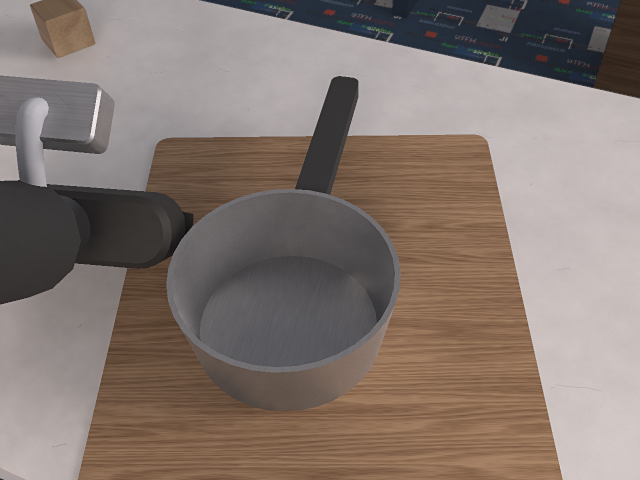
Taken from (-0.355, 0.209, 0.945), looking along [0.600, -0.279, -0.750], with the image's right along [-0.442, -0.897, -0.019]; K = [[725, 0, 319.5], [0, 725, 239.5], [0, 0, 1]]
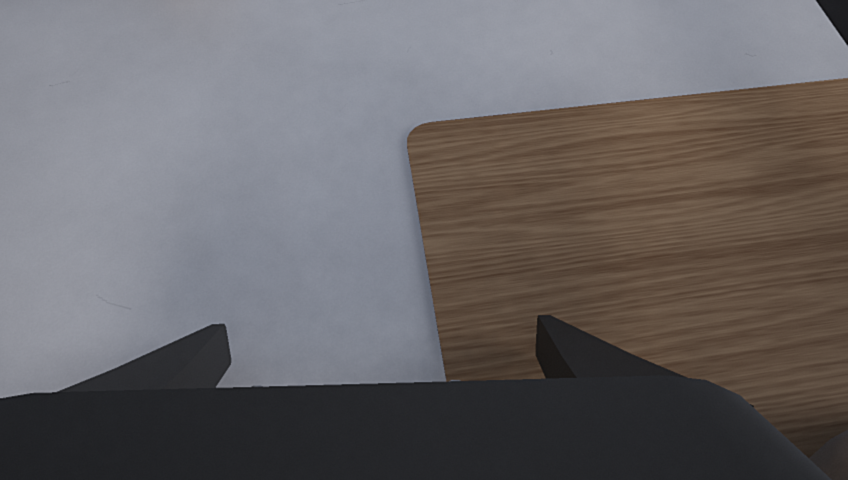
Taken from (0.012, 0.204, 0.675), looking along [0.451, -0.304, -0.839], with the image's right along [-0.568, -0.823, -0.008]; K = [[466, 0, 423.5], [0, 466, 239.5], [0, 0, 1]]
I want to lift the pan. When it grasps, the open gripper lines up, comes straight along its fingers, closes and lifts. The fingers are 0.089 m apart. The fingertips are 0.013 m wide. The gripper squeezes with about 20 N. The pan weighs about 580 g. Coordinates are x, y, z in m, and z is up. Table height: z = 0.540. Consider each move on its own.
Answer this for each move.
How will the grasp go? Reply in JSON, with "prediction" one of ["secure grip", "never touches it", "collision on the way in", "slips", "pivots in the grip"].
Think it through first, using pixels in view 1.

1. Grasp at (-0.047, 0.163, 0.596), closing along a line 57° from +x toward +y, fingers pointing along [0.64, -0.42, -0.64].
Open fingertips: (111, 249) and (248, 260)
Their height above the table: 0.056 m
Way in: clear.
The fingers overlap it by 0.013 m from their tips.
Width at the pads: 0.005 m
Once gripped, the pads press on it about 5° from head-on.
Weight: about 580 g
Center of mass: (290, 296)
That's more twist than the pads can resist.
Answer: {"prediction": "pivots in the grip"}

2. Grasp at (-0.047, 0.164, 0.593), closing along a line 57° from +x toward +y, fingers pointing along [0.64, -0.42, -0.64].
Open fingertips: (112, 252) and (248, 263)
Their height above the table: 0.053 m
Way in: clear.
The fingers overlap it by 0.019 m from their tips.
Width at the pads: 0.005 m
Once gripped, the pads press on it about 5° from head-on.
Weight: about 580 g
Center of mass: (290, 296)
That's more twist than the pads can resist.
Answer: {"prediction": "pivots in the grip"}
